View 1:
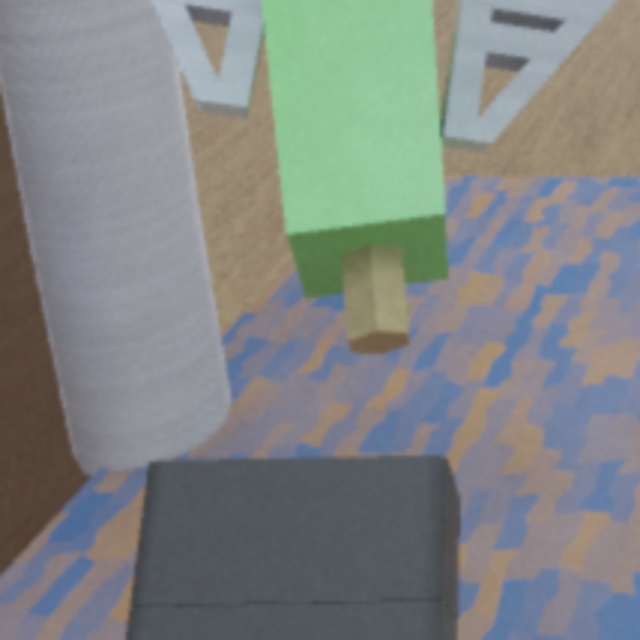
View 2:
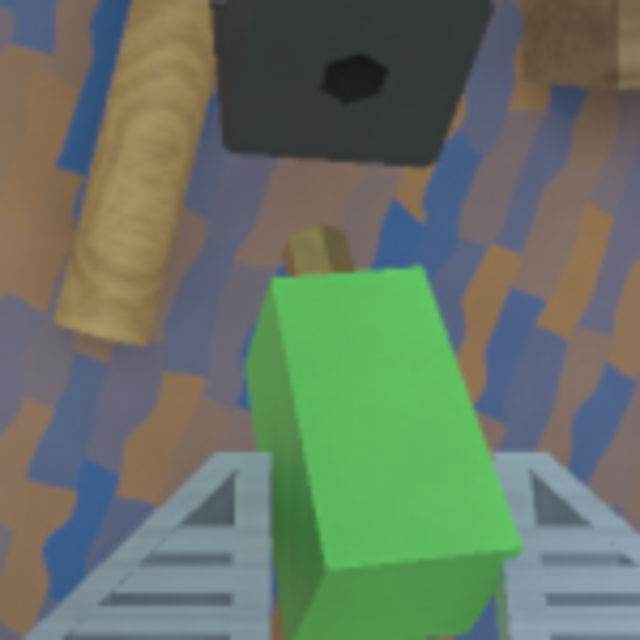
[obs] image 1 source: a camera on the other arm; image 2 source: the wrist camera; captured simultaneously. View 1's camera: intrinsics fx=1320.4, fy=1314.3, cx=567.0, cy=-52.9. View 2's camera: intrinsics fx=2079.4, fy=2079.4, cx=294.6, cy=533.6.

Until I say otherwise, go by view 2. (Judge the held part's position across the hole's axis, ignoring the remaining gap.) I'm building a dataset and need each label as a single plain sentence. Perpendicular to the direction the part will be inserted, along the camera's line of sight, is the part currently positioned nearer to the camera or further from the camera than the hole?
It is positioned further from the camera.
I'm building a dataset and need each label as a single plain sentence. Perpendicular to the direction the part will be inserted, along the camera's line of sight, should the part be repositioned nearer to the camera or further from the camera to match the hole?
It should be repositioned nearer to the camera.
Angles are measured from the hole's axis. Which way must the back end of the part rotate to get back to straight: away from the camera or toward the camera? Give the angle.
Toward the camera, 8°
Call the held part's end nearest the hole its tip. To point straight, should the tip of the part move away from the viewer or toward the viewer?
away
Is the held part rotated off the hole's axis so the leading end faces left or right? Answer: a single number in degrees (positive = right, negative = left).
-6
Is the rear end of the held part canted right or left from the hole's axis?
Right
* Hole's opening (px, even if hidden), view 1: x=317, y=482
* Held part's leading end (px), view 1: x=379, y=343
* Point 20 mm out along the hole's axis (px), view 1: x=336, y=208
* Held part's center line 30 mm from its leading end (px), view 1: x=353, y=30
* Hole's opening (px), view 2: x=354, y=78
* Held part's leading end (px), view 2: x=312, y=241
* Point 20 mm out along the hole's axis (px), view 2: x=380, y=266
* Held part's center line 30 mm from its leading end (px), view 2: x=392, y=569
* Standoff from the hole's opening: 11.4 mm
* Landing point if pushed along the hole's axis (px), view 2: x=300, y=138
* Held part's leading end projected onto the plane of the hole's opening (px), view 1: x=371, y=496
